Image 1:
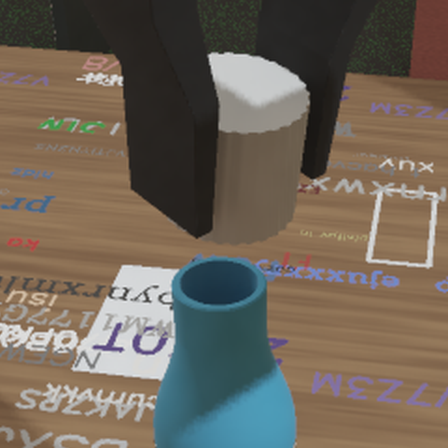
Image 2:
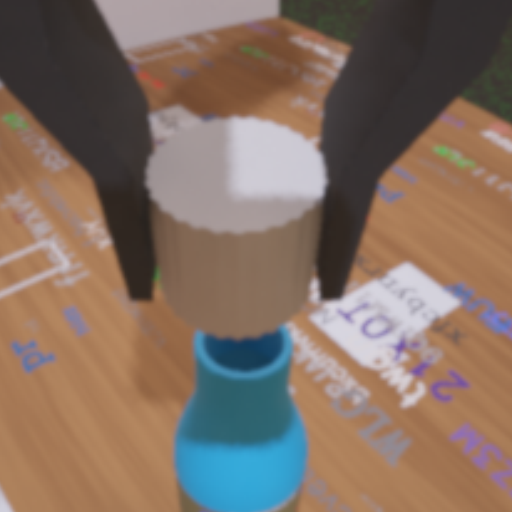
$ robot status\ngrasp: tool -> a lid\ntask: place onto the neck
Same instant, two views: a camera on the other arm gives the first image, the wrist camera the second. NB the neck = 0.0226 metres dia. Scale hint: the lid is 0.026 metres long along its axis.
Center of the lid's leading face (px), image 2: (236, 276)

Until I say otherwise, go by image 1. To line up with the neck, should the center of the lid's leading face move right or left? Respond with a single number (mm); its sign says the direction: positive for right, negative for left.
-2.6

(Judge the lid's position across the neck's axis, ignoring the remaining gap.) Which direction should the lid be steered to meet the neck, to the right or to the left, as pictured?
It should be steered to the left.

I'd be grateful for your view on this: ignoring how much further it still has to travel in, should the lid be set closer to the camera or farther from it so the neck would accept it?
farther

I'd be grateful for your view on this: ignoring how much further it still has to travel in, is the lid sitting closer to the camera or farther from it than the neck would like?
closer
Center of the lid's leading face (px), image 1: (227, 202)
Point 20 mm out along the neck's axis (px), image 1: (216, 207)
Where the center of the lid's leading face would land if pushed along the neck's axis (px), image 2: (234, 361)
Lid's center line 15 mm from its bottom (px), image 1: (232, 141)
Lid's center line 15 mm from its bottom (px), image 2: (236, 219)
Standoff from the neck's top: 24.6 mm

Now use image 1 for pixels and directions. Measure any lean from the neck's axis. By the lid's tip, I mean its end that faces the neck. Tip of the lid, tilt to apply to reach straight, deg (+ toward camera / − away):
7°

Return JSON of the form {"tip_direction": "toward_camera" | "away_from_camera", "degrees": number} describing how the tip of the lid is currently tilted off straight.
{"tip_direction": "away_from_camera", "degrees": 7}
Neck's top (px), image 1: (219, 282)
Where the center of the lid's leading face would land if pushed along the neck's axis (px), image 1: (230, 296)
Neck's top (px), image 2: (243, 341)
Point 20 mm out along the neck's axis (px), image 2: (245, 273)
